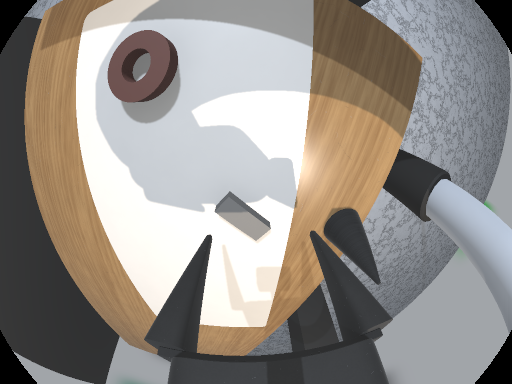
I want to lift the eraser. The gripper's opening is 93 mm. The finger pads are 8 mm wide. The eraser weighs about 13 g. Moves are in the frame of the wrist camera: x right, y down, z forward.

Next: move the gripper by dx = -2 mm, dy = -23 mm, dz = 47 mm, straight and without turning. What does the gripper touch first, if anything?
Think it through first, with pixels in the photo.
Path of the gripper's tip: (261, 236) to (258, 207)
Height above the table: 35 mm to -17 mm
After 37 mm, a finger hits the table at (300, 215).
Answer: The table

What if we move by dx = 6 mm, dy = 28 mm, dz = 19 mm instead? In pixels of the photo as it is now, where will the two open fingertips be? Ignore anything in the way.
(222, 257) and (308, 253)

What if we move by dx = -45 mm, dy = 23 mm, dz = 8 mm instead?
(174, 253) and (262, 254)
